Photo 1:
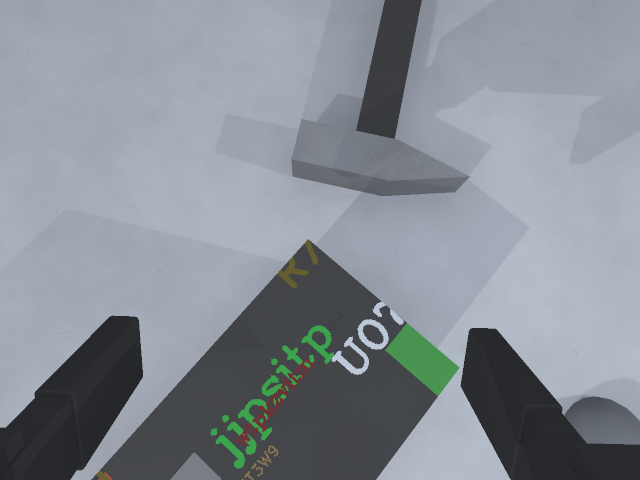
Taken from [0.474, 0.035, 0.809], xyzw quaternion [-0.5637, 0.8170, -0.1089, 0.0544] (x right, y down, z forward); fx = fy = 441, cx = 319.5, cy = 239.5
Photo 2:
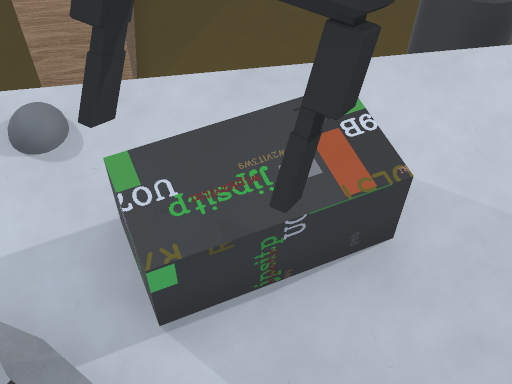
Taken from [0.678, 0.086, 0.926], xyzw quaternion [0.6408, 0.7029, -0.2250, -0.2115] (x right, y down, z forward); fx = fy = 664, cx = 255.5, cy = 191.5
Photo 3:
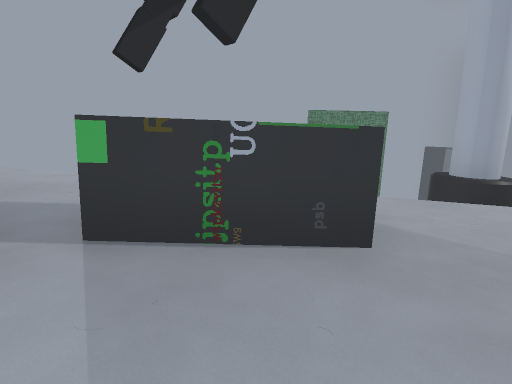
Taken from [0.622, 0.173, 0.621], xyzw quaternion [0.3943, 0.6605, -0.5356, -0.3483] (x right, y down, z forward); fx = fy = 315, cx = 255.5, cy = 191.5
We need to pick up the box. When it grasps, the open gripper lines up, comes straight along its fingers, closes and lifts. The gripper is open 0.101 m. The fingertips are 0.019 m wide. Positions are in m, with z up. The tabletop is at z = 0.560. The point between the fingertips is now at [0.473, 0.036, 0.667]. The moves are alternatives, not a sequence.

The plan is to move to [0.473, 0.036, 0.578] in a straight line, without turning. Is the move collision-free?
No.

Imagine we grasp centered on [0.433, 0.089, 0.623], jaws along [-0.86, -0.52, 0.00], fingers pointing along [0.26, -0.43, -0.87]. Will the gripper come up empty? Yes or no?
No

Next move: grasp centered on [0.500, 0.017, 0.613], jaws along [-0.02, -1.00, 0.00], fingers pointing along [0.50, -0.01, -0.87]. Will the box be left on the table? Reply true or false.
true

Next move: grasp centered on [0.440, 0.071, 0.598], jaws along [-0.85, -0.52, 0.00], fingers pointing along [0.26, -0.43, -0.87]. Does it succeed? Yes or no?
Yes

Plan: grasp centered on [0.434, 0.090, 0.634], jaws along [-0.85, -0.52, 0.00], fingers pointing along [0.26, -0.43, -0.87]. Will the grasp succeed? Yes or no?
No

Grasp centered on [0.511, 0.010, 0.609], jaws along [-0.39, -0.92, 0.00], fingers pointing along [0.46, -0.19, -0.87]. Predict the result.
It slips out as the fingers close.

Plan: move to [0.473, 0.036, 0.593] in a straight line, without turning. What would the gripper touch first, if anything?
The box

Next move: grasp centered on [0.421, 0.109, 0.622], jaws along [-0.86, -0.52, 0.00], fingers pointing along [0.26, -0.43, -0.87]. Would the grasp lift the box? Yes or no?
Yes

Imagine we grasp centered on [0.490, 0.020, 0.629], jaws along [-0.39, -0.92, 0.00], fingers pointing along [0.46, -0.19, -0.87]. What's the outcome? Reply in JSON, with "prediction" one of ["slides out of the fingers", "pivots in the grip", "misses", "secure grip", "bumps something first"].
{"prediction": "slides out of the fingers"}

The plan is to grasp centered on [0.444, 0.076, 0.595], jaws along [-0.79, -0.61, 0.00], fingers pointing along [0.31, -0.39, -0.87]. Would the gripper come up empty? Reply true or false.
false

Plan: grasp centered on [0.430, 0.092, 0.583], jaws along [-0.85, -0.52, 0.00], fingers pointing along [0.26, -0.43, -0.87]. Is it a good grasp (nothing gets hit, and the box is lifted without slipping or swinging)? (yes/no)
yes

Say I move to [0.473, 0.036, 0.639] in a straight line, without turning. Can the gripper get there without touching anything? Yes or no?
Yes

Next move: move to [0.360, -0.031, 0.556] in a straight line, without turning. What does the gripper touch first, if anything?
The box
